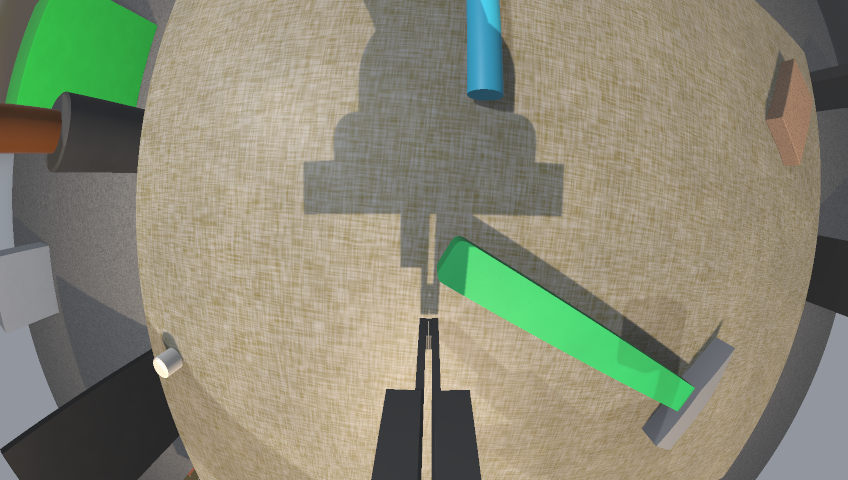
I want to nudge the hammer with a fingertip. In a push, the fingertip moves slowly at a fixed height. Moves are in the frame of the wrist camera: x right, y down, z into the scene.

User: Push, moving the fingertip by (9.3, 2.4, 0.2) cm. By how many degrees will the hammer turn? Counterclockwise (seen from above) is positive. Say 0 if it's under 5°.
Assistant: 0

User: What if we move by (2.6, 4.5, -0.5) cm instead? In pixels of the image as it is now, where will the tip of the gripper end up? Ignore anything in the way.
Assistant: (473, 399)

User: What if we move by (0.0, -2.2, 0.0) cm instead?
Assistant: (428, 285)
